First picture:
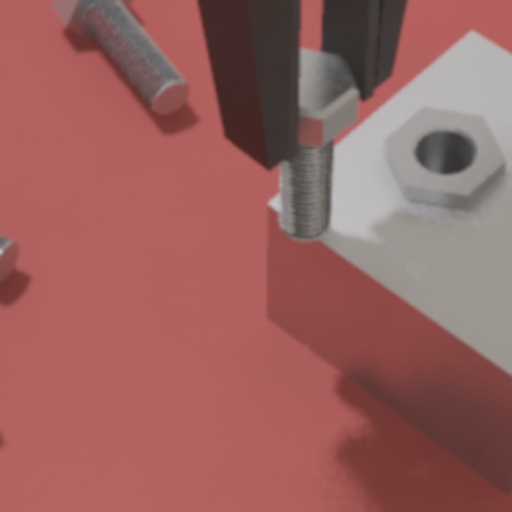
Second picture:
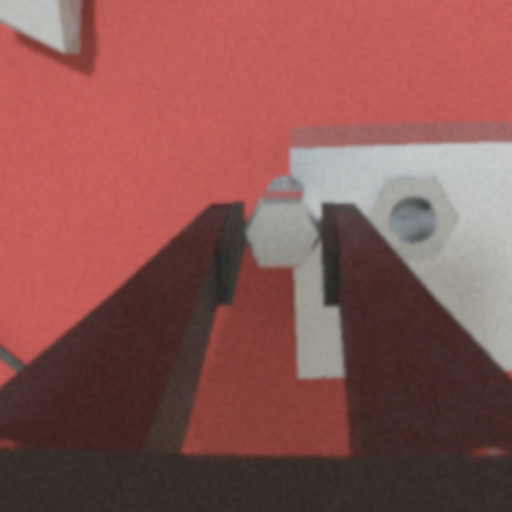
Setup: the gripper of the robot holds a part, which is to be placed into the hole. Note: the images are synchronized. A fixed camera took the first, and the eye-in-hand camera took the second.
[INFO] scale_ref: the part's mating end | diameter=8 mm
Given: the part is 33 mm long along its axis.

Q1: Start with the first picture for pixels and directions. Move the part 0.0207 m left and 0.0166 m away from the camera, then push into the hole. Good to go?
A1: Not yet. That move goes the wrong way. Shift the part 0.0207 m right and 0.0166 m away from the camera. Then slide it straight in.
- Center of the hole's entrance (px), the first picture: (444, 150)
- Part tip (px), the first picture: (305, 223)
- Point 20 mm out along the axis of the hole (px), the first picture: (453, 63)
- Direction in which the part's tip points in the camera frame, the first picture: [0.03, 0.66, 0.75]
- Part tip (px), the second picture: (286, 193)
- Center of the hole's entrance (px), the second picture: (413, 219)
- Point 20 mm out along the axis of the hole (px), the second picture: (424, 245)
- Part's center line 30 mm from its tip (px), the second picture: (282, 230)
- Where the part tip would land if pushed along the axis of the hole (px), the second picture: (286, 193)
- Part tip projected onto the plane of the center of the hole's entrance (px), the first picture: (305, 223)
